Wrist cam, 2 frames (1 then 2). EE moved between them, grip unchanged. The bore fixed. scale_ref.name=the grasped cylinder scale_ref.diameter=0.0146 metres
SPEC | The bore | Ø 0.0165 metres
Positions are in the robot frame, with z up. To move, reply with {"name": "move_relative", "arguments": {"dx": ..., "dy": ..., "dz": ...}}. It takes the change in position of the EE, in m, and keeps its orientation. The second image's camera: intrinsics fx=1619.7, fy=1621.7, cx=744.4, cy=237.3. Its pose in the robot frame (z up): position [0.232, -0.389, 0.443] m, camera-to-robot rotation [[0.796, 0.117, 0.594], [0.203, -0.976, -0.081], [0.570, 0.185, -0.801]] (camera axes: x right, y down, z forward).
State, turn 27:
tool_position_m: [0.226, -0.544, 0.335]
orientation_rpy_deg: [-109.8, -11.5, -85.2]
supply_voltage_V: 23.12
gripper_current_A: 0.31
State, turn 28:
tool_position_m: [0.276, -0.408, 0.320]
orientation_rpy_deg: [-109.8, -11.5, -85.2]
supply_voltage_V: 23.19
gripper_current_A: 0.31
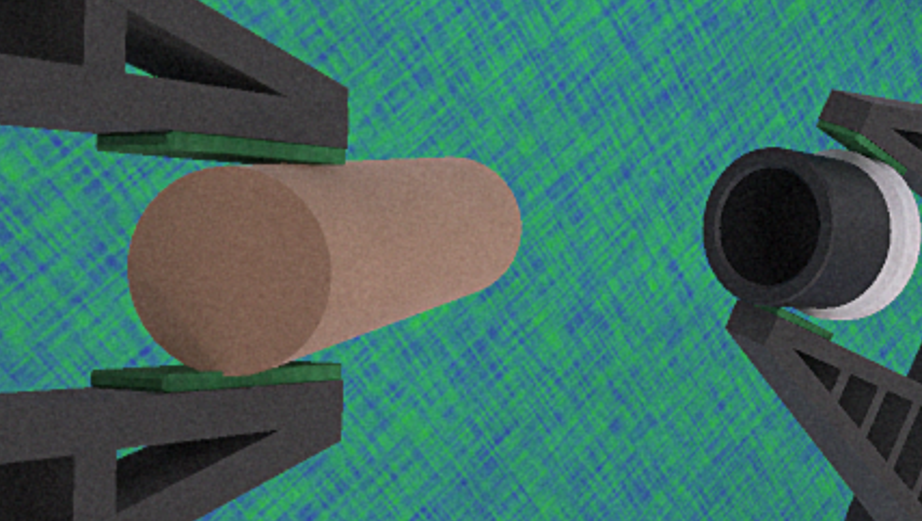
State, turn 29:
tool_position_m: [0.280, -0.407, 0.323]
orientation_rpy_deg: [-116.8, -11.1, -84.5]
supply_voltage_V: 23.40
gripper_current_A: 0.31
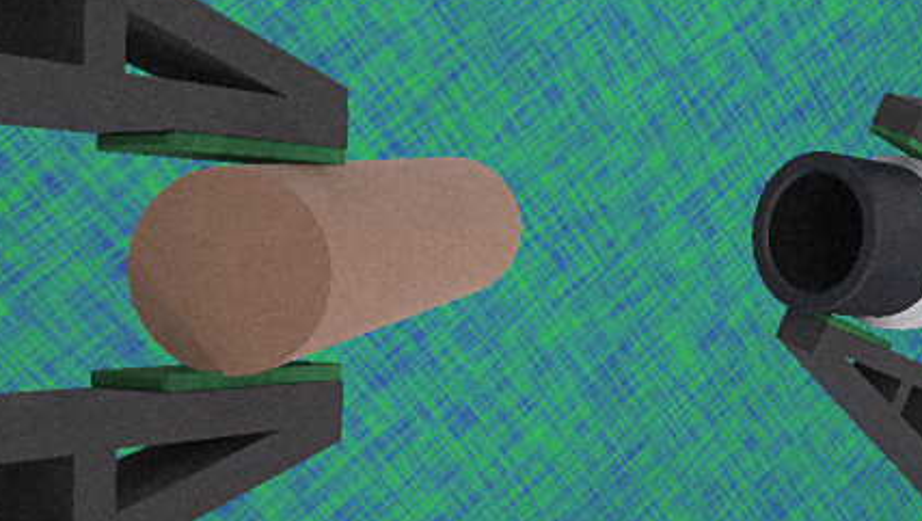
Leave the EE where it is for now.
{"name": "move_relative", "arguments": {"dx": 0.000, "dy": 0.000, "dz": 0.000}}
